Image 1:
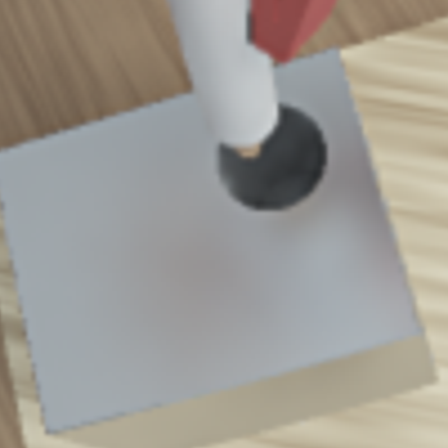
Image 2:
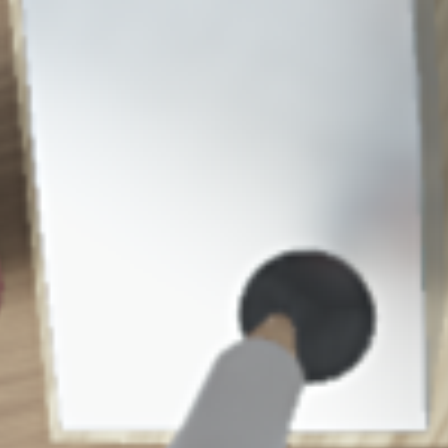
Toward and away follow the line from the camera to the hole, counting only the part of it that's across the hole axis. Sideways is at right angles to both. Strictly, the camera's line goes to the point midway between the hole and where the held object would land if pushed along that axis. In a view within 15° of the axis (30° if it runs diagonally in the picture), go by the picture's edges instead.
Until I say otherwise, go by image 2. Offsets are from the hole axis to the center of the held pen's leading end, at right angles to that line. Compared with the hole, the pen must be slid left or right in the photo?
Right

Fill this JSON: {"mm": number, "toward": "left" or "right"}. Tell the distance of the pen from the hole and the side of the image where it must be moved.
{"mm": 2.5, "toward": "right"}

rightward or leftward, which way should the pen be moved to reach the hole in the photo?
rightward

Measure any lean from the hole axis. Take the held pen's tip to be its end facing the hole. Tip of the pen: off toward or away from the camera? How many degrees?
Toward, 6°

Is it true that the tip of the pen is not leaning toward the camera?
No

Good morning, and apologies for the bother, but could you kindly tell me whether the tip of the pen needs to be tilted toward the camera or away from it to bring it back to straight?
Away

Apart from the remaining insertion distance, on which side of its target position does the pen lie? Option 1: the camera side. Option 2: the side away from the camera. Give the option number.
1

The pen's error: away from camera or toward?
Toward the camera.

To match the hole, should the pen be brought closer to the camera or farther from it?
Farther
